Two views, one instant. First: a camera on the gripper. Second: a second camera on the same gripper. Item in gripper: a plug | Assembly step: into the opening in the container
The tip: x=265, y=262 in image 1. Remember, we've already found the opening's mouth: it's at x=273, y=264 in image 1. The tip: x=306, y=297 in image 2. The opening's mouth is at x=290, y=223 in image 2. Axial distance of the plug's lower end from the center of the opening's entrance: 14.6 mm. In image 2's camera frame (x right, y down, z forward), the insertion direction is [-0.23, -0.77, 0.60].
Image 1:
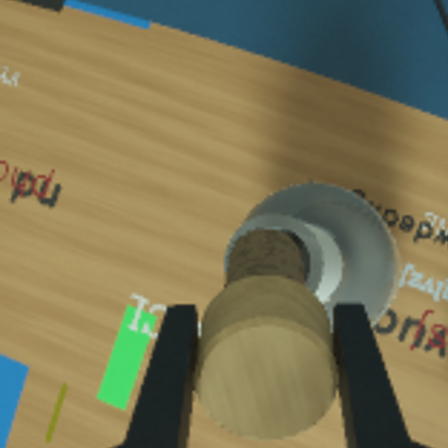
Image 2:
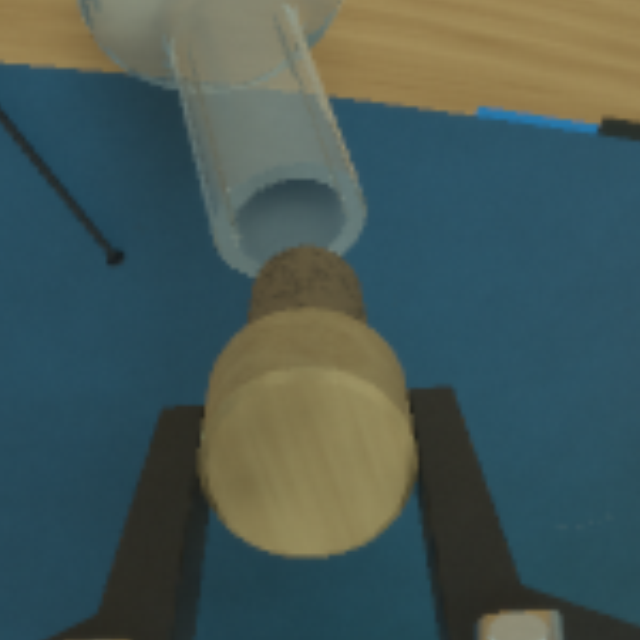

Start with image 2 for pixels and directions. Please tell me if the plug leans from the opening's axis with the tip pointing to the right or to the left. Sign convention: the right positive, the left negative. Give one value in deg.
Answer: 6

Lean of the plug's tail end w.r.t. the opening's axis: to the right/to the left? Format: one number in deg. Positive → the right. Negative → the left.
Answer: -6

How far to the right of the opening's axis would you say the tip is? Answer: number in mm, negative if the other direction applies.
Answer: -0.8

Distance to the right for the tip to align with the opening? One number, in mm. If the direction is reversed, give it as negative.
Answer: 0.8

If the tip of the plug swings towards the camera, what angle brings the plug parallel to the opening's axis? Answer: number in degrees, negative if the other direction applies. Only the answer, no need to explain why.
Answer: 26

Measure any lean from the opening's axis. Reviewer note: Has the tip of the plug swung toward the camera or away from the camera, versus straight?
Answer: The tip has swung 26° away from the camera.
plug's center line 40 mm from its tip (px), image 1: x=266, y=362
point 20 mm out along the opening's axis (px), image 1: x=256, y=263
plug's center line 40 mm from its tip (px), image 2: x=307, y=438
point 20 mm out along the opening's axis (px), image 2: x=320, y=323
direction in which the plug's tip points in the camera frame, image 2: [-0.04, -0.47, 0.88]
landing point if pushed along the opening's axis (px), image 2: x=285, y=225
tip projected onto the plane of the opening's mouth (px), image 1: x=276, y=263

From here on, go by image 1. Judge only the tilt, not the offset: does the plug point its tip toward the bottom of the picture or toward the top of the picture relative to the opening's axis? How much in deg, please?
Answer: up, 24°
